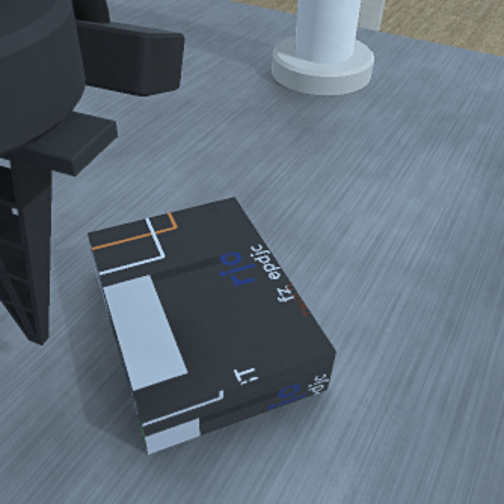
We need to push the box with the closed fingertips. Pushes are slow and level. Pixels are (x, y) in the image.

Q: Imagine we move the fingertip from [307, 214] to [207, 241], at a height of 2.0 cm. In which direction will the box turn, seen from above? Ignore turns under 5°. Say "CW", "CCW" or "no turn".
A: CCW
